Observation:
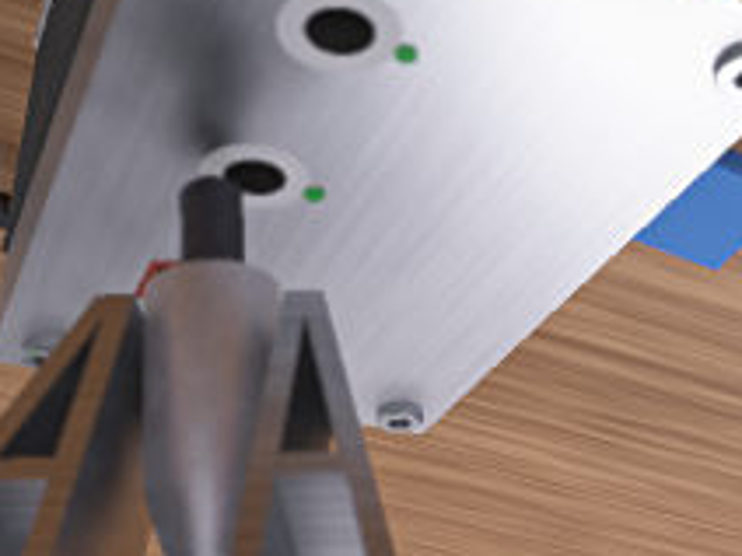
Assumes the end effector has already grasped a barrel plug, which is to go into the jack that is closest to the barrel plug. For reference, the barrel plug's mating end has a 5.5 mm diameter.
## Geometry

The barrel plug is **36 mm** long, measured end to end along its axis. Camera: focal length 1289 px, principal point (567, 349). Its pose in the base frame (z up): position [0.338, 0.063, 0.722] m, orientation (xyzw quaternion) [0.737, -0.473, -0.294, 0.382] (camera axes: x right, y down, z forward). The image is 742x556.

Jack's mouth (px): (254, 177)
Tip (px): (211, 187)
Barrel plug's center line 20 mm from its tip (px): (216, 389)
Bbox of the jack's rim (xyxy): [222, 158, 286, 195]
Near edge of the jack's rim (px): (256, 158)
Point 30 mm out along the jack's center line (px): (234, 482)
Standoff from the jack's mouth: 2 mm
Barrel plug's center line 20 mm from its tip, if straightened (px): (194, 388)
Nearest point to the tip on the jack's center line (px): (253, 198)
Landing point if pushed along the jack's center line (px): (213, 165)
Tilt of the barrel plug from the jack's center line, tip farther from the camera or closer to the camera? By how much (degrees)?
0°
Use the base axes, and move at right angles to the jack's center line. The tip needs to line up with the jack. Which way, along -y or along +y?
-y
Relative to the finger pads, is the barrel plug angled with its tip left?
Yes
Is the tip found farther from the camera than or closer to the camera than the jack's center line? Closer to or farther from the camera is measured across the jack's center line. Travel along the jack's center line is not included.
Closer
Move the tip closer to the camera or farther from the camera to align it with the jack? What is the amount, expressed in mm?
1 mm farther
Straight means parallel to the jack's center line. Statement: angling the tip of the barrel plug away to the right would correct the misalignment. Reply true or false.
true
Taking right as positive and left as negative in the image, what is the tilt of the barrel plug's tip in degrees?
-5°
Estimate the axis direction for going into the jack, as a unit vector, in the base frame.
[0.02, 0.15, -0.99]
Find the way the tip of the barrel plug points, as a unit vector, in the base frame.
[0.02, 0.24, -0.97]
